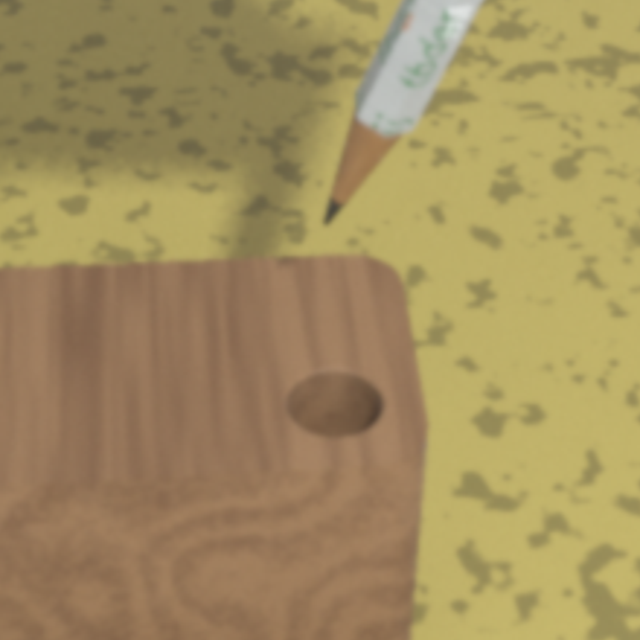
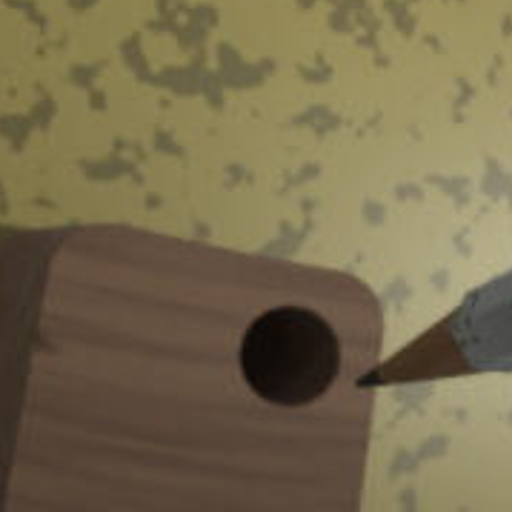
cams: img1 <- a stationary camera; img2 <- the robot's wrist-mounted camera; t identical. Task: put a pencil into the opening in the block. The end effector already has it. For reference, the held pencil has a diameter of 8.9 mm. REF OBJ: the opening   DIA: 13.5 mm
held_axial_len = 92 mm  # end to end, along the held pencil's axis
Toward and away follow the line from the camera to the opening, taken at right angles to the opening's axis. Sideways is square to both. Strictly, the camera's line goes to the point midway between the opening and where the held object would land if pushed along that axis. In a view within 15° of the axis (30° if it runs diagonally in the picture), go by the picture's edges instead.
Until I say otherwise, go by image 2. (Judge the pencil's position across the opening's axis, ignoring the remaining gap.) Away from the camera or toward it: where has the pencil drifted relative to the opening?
Toward it

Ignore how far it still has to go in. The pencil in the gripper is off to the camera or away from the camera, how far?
To the camera, 4.1 mm.

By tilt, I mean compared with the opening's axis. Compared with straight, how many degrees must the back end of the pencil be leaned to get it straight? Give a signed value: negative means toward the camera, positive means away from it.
-7°

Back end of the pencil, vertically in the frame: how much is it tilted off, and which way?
18°, up

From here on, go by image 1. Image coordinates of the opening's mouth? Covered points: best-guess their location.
(334, 402)

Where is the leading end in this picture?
(325, 223)

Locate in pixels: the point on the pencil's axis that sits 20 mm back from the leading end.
(380, 118)

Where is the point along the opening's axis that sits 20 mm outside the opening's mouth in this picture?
(340, 293)

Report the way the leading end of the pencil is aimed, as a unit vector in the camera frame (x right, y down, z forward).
[-0.40, 0.72, 0.57]

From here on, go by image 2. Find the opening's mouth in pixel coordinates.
(290, 356)

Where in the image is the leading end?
(358, 384)

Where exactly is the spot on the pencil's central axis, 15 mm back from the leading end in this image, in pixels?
(447, 349)

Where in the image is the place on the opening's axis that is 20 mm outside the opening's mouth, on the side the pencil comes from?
(359, 366)

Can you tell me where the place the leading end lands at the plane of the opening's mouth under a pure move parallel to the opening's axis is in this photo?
(258, 365)

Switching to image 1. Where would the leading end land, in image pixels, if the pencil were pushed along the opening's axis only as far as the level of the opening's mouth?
(318, 382)
